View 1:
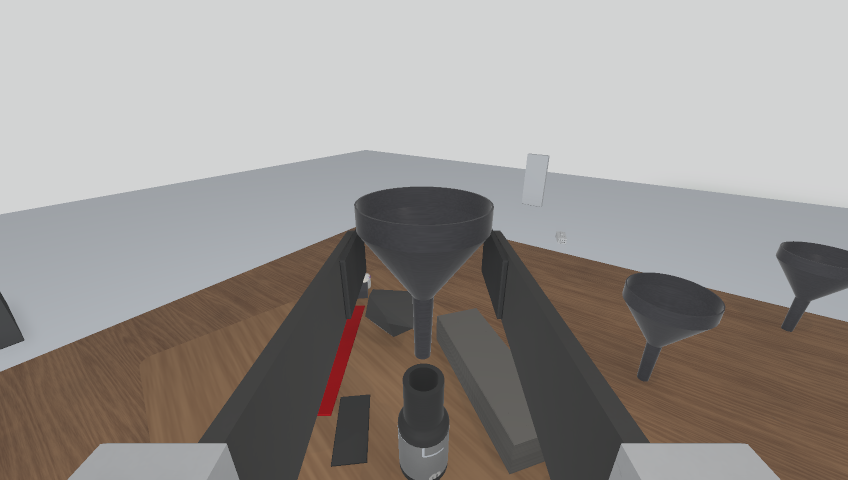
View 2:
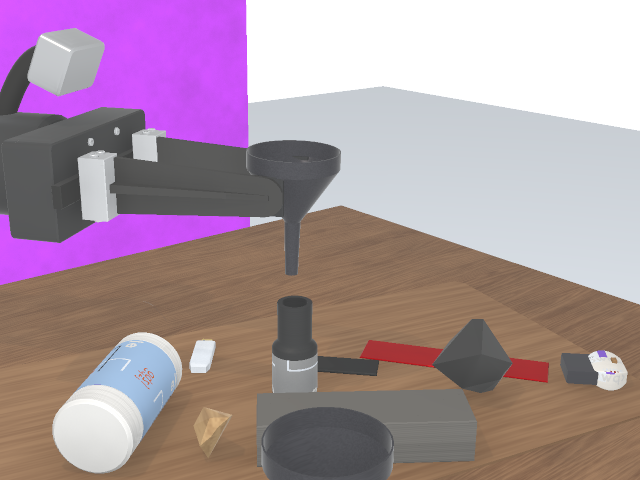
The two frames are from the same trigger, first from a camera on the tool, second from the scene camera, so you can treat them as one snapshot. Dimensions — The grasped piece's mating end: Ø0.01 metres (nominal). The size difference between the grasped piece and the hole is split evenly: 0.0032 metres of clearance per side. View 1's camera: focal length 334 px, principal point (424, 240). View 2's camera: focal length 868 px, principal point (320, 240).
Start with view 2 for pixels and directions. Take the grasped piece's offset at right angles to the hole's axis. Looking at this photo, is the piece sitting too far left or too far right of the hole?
It's sitting too far left.
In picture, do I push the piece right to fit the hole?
Yes
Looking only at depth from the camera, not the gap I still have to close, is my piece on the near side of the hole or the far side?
It's on the far side.
